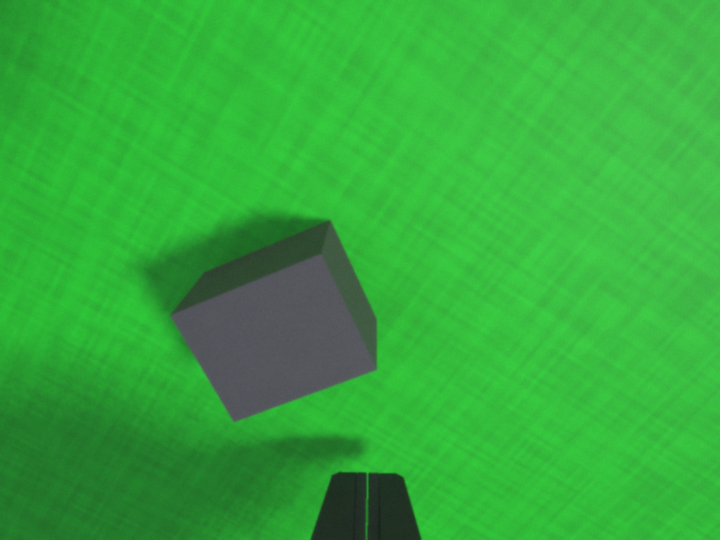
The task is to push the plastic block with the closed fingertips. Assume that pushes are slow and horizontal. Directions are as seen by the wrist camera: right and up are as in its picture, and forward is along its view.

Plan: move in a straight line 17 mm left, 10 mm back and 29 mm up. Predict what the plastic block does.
It slides, and turns clockwise by about 25° (seen from above).

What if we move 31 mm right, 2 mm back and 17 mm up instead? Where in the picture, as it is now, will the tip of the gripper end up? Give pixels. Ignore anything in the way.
[522, 394]

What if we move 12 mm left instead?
[310, 479]
